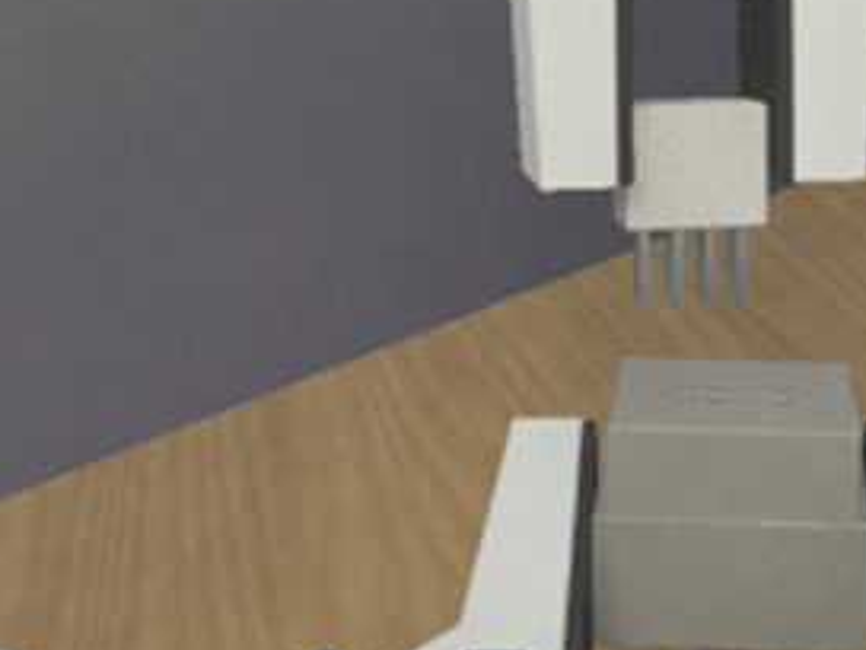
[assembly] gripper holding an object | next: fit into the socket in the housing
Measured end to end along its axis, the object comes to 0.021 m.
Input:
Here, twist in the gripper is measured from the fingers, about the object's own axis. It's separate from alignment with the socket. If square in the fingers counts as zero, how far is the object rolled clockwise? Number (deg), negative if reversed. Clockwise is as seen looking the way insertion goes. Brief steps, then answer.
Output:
Across its leading end, its midline runs from [637, 303] to [742, 298]
Square in the fingers, that would run from [637, 303] to [742, 298]
So it's rolled about 0°
So: 0
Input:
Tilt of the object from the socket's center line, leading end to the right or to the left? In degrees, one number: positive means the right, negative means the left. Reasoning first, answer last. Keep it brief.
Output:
Leading end at [690, 300]
20 mm back along its center line: [688, 114]
If it were straight, that would be at [691, 120]
The difference has a component of 3.8 px to the left
At about 9.4 px/mm, that's 3.8 / 9.4 = 0.4 mm
Its back end leans asin(0.4 / 20) = 1° that way, so its leading end points to the right
So: 1
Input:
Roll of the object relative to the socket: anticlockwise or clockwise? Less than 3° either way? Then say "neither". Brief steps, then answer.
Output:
Across its leading end, its midline runs from [637, 303] to [742, 298]
Matched to the socket, that would run from [636, 300] to [743, 300]
So it's rolled about 14° anticlockwise
So: anticlockwise
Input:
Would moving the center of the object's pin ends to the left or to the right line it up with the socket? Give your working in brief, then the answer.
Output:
Leading end at [690, 300], socket at [734, 392]
Gap along the axis ≈ 10.0 mm
Pushed straight in, it lands at [689, 388]
Its miss has a component of 45.1 px to the left
Scale that way ≈ 9.23 px/mm
Offset = 45.1 / 9.23 = 4.9 mm
So: right
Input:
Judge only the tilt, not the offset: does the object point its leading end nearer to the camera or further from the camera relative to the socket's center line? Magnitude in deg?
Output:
9° nearer
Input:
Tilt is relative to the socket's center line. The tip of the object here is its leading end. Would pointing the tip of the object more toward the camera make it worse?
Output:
Yes
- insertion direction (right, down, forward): [-0.01, 0.98, 0.18]
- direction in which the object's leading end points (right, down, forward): [0.01, 1.00, 0.02]
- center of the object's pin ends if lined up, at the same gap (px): [735, 304]
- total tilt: 9°
